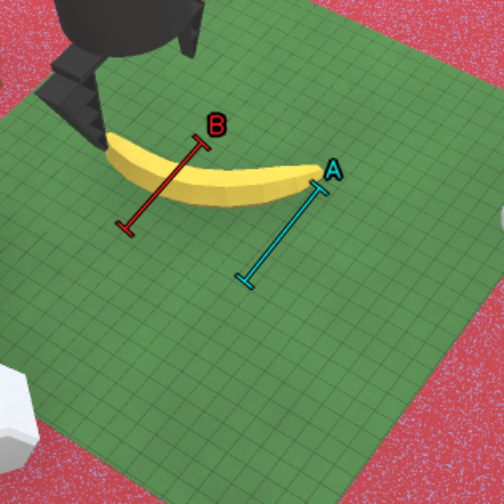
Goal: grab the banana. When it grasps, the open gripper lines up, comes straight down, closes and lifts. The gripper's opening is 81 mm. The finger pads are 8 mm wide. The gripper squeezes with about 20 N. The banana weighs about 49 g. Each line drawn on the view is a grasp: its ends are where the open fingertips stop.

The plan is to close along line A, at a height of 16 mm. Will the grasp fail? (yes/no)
yes
